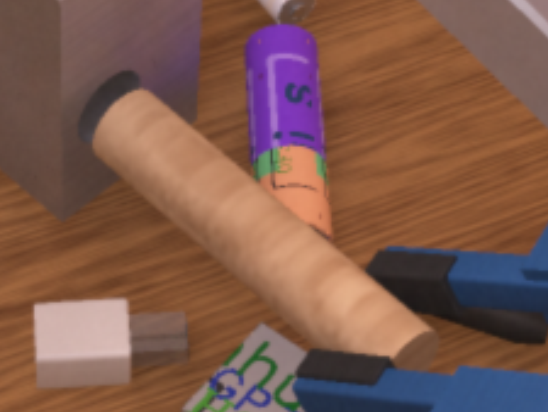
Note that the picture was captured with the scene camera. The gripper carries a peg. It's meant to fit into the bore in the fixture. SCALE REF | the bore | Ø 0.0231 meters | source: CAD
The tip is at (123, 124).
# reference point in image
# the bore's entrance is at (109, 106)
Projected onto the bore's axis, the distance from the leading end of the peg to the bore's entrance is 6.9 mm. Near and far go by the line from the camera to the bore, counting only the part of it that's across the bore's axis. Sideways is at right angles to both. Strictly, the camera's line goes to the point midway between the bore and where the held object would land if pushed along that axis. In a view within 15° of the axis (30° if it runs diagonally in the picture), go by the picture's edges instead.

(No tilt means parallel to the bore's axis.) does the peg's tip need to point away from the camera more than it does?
no
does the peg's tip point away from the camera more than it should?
yes
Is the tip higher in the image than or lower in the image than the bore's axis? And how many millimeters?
Lower, 1.1 mm
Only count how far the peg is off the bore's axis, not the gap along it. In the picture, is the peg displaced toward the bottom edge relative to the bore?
Yes
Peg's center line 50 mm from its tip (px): (252, 234)
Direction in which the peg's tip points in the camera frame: [-0.68, -0.47, 0.57]
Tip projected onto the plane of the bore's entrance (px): (106, 109)
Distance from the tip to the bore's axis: 1.2 mm
